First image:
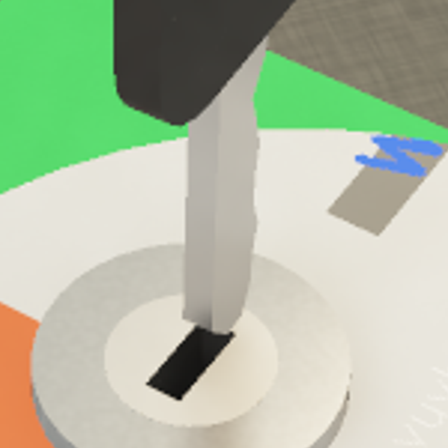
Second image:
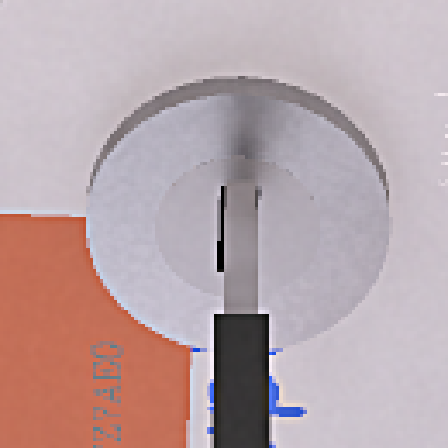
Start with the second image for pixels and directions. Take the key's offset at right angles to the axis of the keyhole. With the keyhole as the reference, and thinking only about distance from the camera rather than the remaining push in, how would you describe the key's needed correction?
Further from the camera

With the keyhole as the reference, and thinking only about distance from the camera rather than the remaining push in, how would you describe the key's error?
Closer to the camera than the target
